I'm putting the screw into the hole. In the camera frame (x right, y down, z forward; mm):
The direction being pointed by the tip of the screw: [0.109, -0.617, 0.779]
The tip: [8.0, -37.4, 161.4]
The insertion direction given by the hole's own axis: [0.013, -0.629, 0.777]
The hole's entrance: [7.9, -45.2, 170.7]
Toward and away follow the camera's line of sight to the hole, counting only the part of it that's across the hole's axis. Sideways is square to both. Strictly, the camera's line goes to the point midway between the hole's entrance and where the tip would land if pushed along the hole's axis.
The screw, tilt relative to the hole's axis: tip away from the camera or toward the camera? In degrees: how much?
away, 1 degree

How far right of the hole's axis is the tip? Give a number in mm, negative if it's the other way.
0.2

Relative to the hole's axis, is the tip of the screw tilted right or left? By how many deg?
right, 5 degrees
